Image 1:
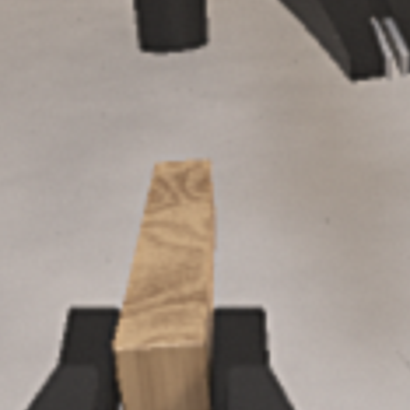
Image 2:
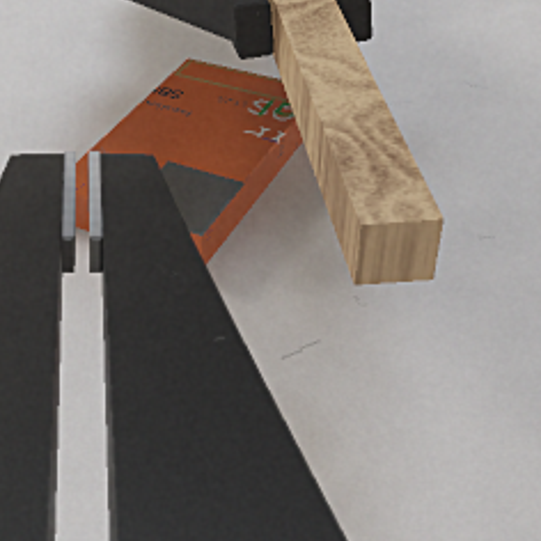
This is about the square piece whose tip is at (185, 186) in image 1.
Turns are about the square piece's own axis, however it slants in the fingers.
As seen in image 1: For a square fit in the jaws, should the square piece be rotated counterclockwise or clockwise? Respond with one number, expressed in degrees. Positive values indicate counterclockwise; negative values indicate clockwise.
-5

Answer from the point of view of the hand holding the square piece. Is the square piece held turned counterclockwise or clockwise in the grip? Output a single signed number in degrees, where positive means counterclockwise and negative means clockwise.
+5

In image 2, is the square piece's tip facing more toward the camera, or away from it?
Toward
